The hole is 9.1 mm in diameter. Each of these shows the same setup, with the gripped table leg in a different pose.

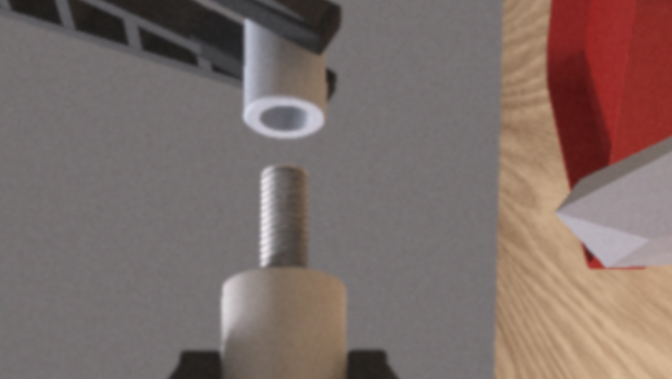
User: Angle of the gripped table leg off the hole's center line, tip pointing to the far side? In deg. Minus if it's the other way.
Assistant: 0
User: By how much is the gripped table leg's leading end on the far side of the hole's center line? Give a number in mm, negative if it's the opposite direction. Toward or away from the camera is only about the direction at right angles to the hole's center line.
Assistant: 0.0
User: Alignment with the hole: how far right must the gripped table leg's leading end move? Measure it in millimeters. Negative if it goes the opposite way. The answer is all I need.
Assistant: 0.0
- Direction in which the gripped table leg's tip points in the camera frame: [-0.03, -0.92, 0.38]

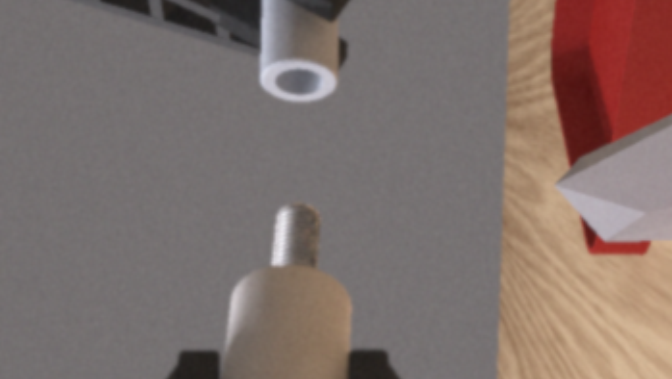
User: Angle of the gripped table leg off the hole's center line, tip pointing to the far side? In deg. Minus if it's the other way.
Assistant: 21
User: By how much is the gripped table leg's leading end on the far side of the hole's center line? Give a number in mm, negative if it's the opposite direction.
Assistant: 4.6
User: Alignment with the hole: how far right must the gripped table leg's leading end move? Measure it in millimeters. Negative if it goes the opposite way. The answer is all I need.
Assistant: -0.2
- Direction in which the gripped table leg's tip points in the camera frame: [0.00, -0.72, 0.70]

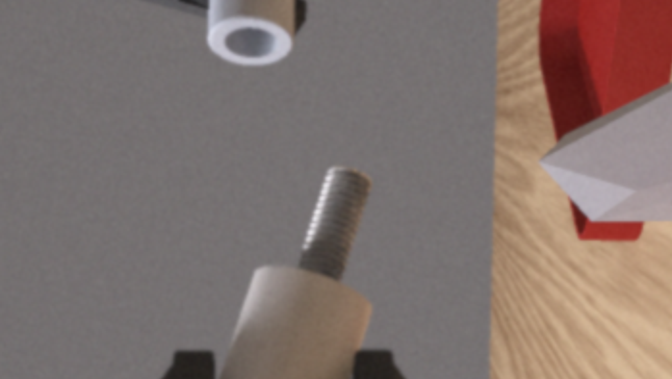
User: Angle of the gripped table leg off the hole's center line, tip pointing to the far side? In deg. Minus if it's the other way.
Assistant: -4
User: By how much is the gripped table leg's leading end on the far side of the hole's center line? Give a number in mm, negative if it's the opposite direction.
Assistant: 8.6
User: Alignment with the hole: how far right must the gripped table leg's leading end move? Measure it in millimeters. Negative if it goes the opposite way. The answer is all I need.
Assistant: -16.9
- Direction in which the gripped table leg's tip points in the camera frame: [0.27, -0.90, 0.33]

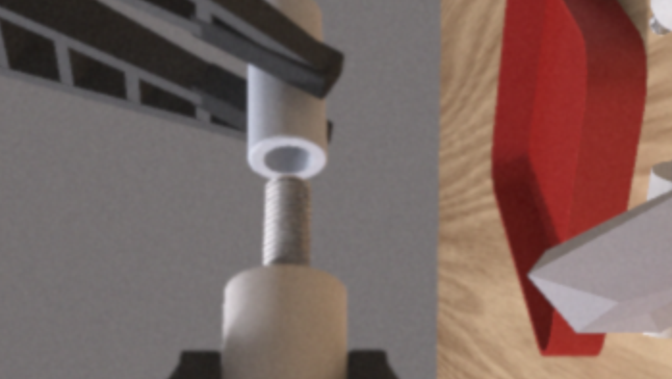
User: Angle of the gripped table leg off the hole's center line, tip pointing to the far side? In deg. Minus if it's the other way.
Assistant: 1
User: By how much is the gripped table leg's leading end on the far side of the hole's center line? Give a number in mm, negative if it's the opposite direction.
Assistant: -4.4
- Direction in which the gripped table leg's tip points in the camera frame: [-0.02, -0.87, 0.49]

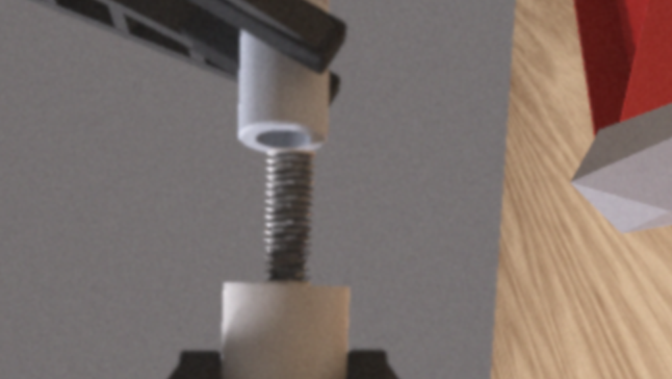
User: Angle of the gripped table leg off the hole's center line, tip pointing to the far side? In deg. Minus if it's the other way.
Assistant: -12
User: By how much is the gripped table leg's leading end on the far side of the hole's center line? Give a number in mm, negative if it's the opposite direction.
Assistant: -0.1
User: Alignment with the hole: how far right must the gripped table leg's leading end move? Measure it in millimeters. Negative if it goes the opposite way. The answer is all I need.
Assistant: -1.4
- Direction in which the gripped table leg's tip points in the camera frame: [0.03, -1.00, 0.03]

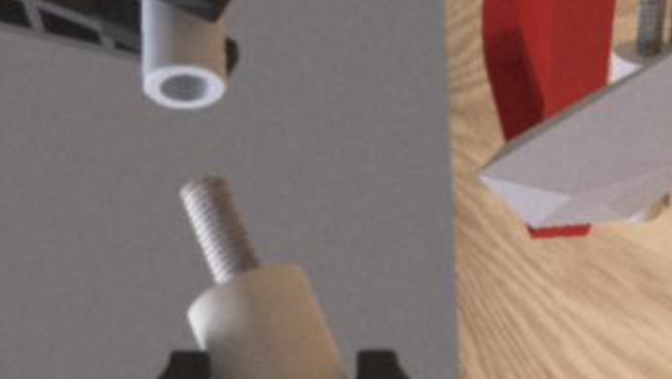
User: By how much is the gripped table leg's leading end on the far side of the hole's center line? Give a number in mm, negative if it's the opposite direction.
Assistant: -0.6
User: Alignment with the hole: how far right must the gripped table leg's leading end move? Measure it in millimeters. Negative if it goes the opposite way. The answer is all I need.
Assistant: -2.3
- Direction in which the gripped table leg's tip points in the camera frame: [-0.39, -0.86, 0.33]
